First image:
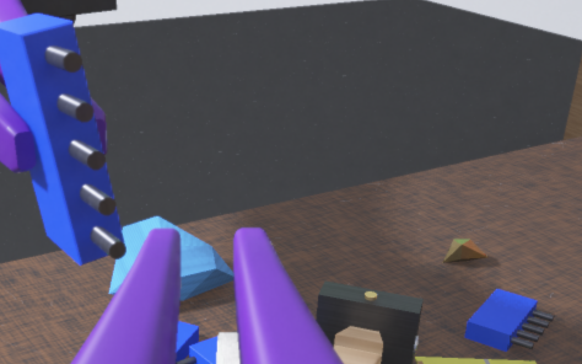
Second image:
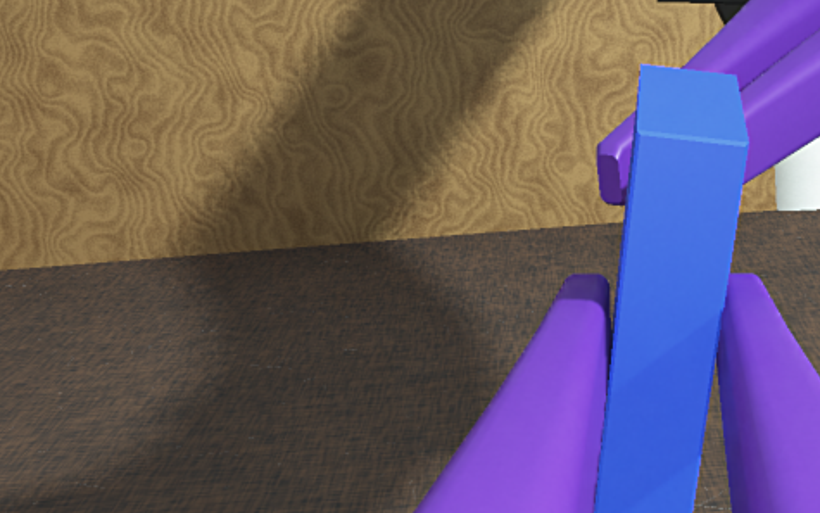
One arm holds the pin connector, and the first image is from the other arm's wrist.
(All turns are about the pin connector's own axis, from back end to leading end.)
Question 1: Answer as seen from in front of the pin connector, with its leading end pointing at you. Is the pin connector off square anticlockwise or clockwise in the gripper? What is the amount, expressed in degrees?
7° anticlockwise
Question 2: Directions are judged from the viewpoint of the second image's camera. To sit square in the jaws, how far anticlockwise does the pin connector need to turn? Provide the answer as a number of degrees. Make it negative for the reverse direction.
7
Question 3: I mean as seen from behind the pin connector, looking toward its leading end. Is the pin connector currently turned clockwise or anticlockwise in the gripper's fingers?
clockwise
